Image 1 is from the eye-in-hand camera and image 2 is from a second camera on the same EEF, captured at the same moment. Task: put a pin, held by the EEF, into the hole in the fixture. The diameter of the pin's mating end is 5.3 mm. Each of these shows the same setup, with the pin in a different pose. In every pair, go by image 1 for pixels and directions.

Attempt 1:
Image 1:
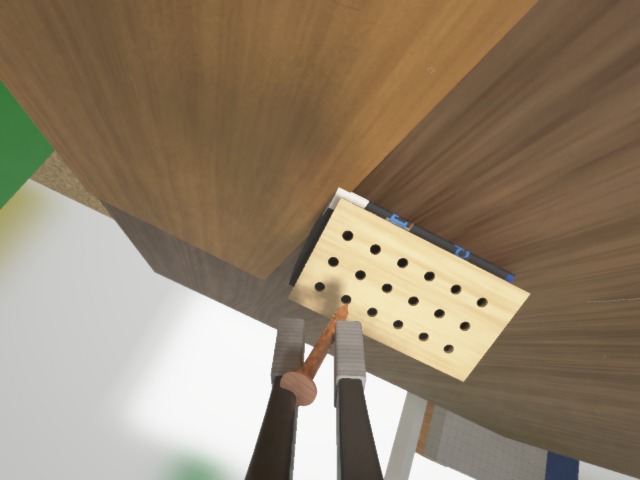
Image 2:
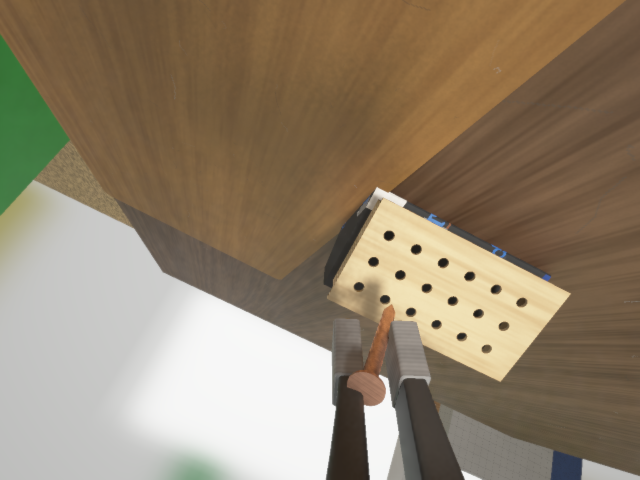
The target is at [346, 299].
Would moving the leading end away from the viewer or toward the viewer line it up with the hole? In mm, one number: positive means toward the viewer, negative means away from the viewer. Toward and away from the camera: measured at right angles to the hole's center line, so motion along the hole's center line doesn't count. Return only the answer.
-8
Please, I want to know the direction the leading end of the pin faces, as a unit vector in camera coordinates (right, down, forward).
[0.34, -0.25, 0.91]

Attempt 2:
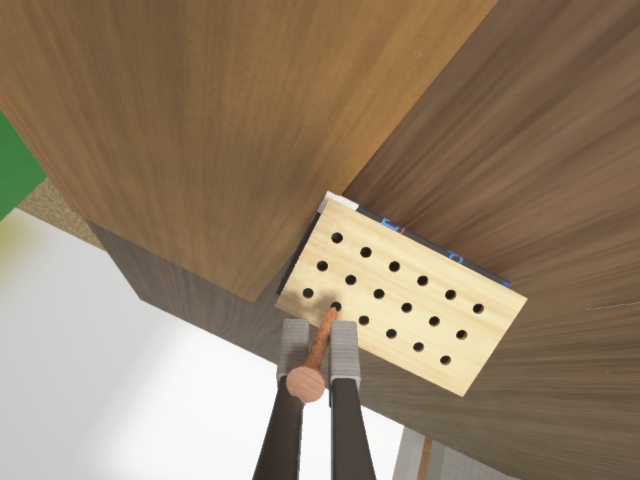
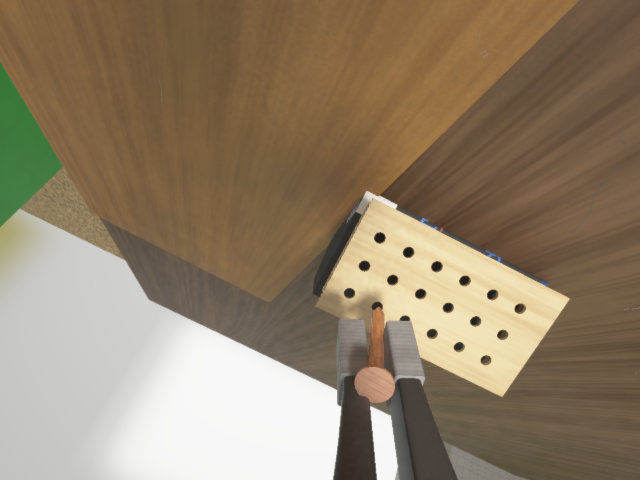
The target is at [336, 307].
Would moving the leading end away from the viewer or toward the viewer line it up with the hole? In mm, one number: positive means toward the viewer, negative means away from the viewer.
-4
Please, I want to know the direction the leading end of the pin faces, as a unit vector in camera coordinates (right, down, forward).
[0.20, -0.19, 0.96]

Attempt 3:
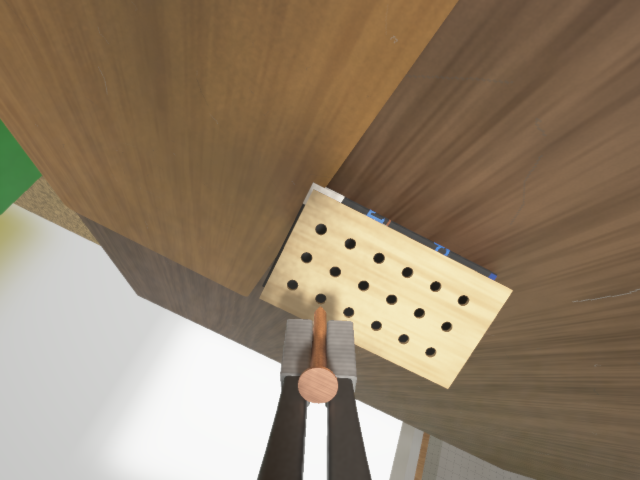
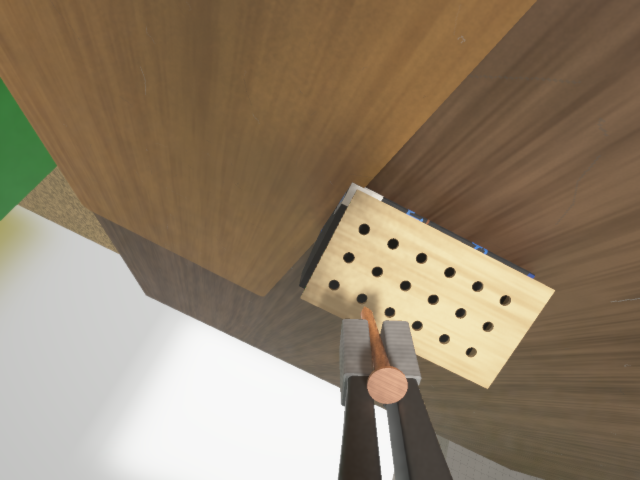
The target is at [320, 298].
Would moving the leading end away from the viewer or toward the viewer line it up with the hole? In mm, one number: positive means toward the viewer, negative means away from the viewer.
0
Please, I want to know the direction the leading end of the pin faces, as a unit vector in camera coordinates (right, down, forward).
[0.03, -0.19, 0.98]

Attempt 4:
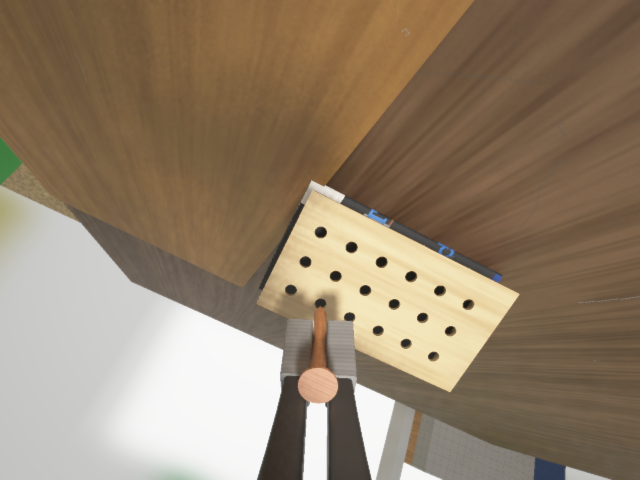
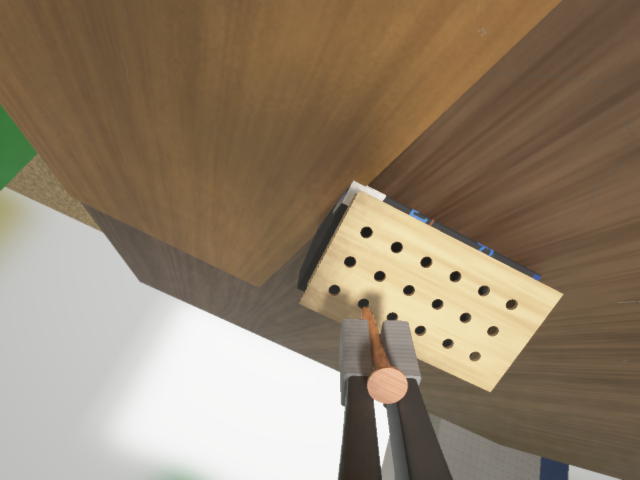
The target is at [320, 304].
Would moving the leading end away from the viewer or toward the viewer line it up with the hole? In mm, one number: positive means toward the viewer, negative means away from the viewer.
0
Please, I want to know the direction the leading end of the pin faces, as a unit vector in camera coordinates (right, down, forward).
[0.03, -0.19, 0.98]
